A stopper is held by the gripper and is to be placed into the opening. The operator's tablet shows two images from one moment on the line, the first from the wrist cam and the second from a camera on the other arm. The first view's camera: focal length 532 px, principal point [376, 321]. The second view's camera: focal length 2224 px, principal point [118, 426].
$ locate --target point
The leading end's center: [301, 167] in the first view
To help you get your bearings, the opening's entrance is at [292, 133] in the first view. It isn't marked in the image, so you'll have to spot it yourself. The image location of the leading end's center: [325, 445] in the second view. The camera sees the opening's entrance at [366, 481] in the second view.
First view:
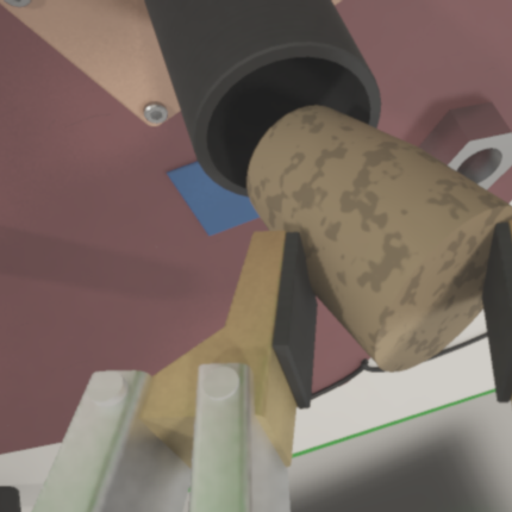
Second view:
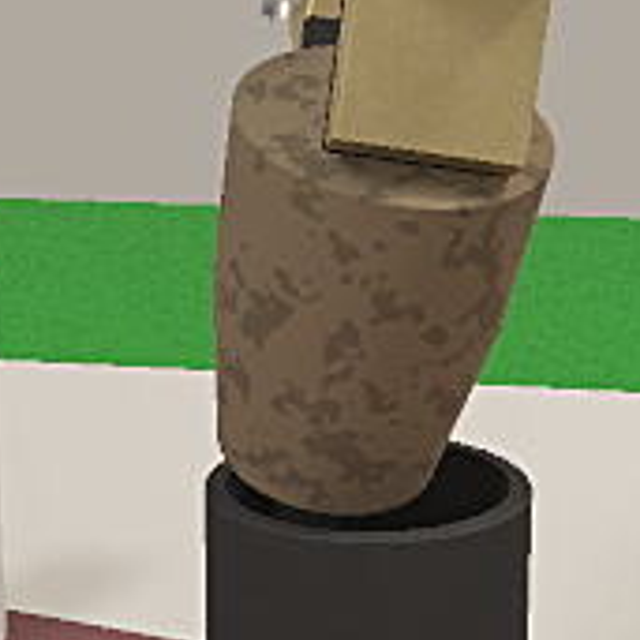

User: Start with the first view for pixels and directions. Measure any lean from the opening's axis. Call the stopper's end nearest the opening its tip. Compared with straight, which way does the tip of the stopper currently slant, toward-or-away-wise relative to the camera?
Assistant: Away from the camera
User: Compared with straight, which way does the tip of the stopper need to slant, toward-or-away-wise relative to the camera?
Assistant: Toward the camera
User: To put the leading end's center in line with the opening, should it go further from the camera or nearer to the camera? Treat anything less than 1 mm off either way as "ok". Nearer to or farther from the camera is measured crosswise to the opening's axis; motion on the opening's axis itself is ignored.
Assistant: nearer
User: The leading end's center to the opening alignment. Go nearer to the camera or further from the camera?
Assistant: nearer
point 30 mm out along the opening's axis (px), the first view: [343, 248]
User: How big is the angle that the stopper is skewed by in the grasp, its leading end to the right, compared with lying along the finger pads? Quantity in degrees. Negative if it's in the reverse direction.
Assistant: -40
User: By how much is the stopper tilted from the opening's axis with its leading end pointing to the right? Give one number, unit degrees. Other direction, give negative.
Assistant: -20
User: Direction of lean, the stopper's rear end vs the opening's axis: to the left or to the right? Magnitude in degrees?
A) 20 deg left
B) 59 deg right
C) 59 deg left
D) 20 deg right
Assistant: D
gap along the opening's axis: 4.8 mm
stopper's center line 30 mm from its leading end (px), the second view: [369, 235]
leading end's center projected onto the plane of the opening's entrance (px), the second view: [325, 482]
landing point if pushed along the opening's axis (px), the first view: [294, 151]
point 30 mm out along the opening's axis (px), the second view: [369, 240]
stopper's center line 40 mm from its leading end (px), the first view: [434, 280]
